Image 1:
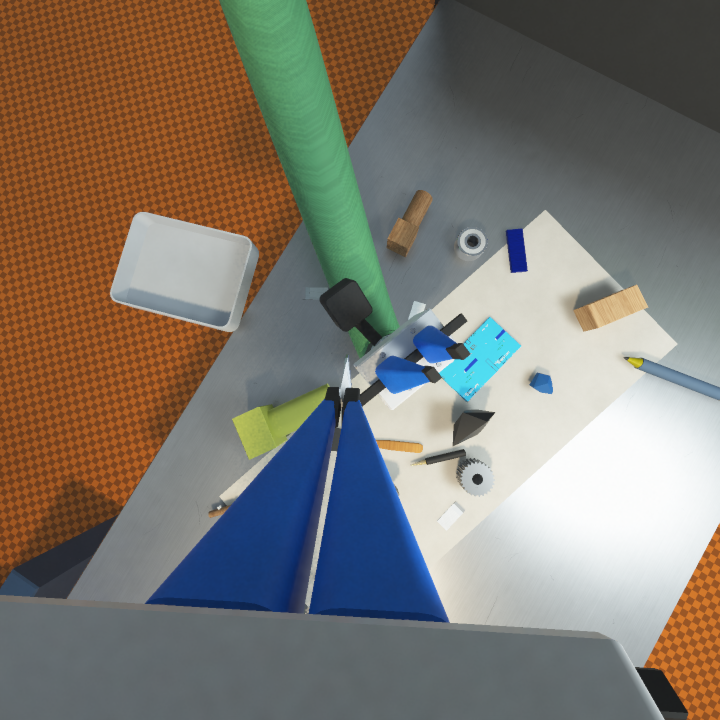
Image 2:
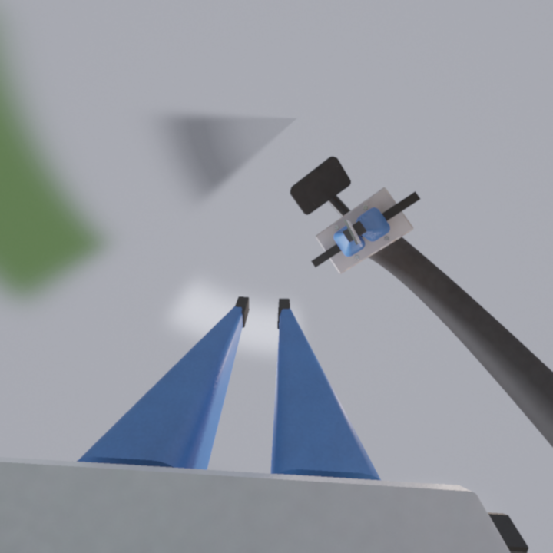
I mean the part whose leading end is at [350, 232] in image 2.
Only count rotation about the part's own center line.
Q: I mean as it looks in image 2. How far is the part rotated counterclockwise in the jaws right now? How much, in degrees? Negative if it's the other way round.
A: -7
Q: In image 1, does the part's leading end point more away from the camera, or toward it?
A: away
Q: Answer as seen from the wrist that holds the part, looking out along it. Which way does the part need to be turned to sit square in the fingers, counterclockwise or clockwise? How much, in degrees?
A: clockwise, 7 deg
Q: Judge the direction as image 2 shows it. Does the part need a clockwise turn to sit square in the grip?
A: no
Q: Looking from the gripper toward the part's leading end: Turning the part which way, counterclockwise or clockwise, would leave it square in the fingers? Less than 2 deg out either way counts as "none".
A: clockwise
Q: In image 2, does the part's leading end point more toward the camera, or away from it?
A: toward
